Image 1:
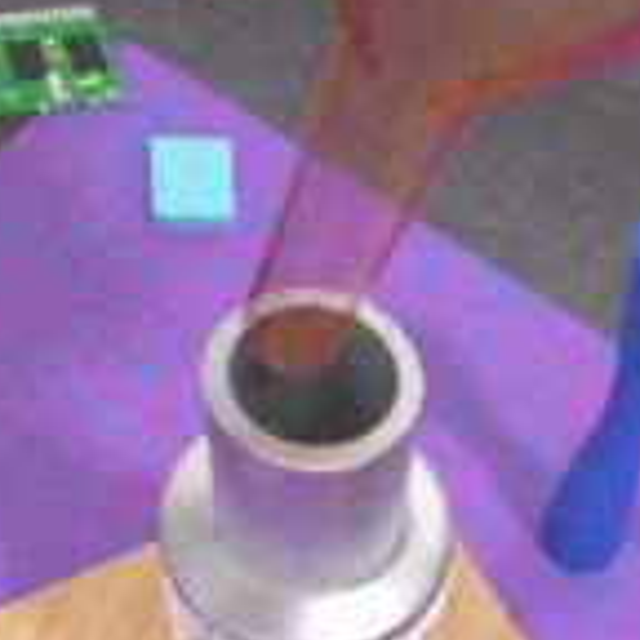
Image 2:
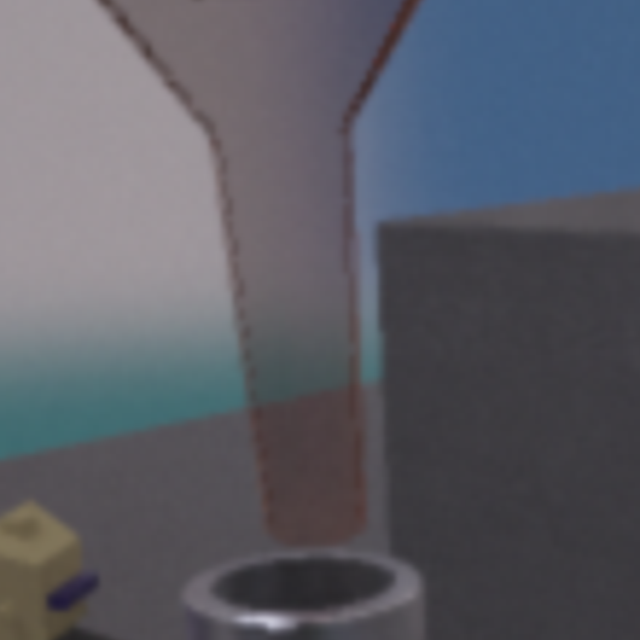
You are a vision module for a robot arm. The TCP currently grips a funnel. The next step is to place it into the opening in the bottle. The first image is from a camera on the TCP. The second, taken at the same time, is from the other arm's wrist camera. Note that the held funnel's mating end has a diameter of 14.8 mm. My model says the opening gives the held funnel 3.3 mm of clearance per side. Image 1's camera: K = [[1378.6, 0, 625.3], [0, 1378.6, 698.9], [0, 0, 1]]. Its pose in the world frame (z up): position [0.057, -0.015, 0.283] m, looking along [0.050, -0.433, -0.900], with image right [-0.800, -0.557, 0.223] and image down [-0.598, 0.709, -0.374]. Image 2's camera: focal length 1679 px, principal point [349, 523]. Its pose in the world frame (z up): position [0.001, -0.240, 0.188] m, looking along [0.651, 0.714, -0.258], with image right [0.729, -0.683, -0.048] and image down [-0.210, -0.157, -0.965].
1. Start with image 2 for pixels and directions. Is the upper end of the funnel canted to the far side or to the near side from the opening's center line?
Near side
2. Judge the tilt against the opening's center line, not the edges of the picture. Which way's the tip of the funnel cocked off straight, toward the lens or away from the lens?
Away
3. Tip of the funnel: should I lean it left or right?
Left.
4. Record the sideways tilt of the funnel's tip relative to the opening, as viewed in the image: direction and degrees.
Right, 2°
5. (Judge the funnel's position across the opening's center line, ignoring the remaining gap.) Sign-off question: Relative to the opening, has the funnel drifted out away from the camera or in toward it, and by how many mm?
Out away from the camera, 3.0 mm
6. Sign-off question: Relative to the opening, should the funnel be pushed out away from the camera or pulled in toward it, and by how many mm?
In toward the camera, 3.0 mm
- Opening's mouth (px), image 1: [314, 374]
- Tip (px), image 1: [288, 333]
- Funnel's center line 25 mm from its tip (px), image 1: [350, 199]
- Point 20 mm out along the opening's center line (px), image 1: [318, 272]
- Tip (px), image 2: [316, 522]
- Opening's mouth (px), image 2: [303, 582]
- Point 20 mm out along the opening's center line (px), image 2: [293, 412]
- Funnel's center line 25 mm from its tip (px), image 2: [298, 324]
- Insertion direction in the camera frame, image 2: [0.05, 0.97, 0.26]
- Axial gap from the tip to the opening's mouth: 6.3 mm
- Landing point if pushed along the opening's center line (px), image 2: [318, 574]
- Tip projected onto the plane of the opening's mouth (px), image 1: [288, 364]
